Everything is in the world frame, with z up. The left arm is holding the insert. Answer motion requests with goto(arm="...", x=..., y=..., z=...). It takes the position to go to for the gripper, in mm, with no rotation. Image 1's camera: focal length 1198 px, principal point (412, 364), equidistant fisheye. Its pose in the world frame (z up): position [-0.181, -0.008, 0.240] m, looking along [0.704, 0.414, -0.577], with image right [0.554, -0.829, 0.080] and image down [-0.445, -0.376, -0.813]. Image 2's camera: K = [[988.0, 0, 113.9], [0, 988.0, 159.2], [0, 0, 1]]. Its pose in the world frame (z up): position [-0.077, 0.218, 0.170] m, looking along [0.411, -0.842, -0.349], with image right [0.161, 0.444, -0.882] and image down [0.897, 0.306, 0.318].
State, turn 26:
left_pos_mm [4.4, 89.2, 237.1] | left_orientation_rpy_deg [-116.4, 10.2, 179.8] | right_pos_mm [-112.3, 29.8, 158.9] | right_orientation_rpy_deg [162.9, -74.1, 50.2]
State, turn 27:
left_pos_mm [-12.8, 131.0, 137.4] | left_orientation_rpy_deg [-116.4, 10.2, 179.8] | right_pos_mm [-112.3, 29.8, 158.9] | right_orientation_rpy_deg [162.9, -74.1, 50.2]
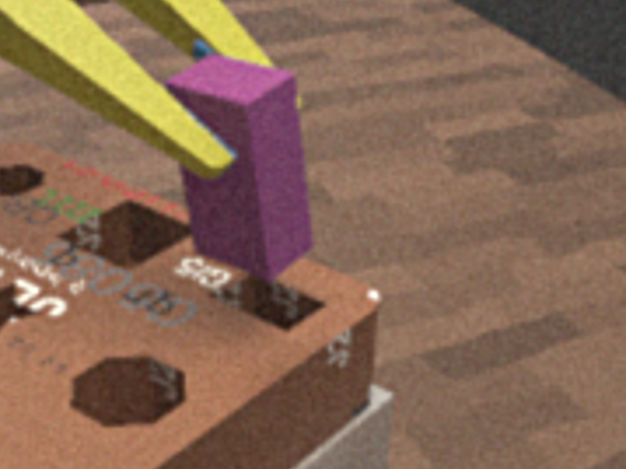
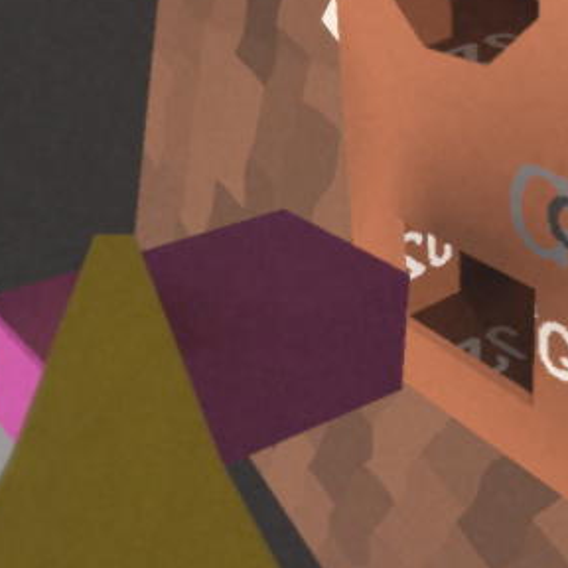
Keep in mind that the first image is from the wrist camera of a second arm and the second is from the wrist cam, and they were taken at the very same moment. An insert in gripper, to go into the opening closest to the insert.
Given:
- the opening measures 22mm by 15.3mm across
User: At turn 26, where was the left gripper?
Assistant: [4.4, 89.2, 237.1]
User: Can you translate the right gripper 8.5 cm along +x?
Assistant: goto(arm="right", x=-27.3, y=29.8, z=158.9)
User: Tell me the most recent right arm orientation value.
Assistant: [162.9, -74.1, 50.2]
